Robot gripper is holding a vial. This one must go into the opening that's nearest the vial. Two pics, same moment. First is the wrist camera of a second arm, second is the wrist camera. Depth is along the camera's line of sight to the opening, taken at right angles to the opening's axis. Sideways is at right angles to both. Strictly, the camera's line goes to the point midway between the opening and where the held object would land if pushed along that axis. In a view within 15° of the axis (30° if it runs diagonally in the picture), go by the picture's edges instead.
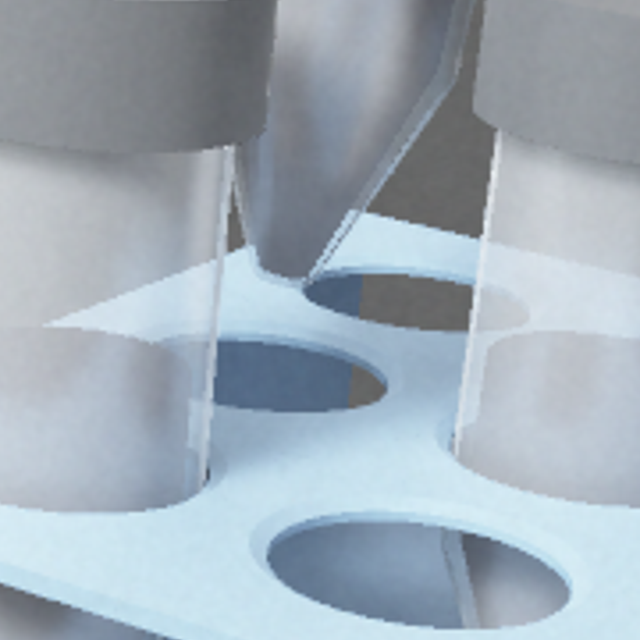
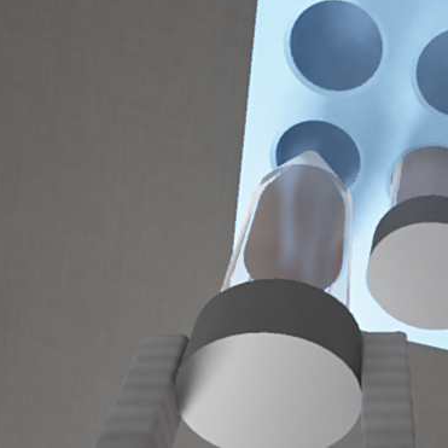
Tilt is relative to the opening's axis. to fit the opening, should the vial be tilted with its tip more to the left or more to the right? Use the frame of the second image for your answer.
right
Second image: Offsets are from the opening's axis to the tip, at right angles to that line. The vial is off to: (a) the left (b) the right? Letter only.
a
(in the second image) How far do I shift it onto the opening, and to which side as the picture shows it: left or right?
2 mm to the right
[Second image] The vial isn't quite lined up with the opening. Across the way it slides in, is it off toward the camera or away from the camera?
toward
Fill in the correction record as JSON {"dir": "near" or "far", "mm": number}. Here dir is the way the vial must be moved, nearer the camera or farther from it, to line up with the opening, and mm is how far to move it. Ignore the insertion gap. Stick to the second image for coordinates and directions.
{"dir": "far", "mm": 4}
